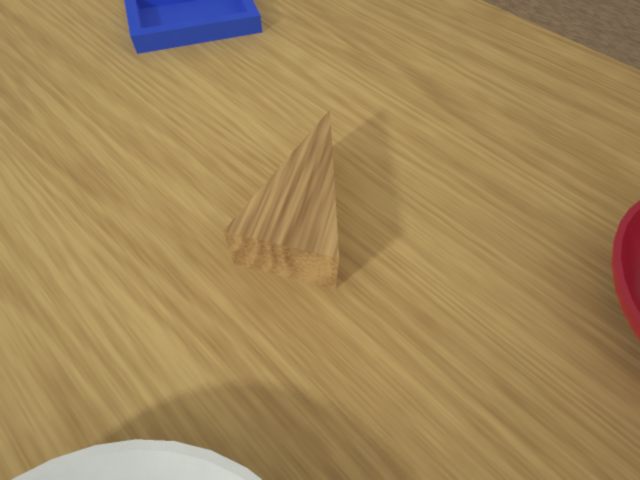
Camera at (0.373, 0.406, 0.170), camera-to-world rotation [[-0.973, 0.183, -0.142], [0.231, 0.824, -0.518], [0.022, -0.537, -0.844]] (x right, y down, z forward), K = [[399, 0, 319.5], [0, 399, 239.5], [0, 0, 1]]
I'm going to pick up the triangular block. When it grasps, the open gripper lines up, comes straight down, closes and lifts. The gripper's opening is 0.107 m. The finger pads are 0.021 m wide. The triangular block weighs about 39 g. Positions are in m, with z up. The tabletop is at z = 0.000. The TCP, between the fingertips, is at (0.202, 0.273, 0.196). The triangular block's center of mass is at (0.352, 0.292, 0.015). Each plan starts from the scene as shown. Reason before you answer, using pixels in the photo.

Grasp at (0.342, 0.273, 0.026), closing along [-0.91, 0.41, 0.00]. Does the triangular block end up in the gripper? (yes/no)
Open fingertips: (207, 145) and (421, 179)
Their height above the table: 0.026 m
Way in: clear.
The fingers overlap it by 0.003 m from their tips.
Width at the pads: 0.025 m
Once gripped, the pads press on it about 15° from head-on.
Weight: about 39 g
Center of mass: (300, 211), 0.022 m horizontally from the middle of where it's gripped
The pads can hold that.
Answer: yes

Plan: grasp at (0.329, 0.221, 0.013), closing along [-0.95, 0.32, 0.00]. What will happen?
Open fingertips: (223, 103) and (404, 117)
Their height above the table: 0.013 m
Way in: clear.
Between the pads: nothing. They close 0.007 m to the side of it.
Answer: The fingers miss it, and close on air.
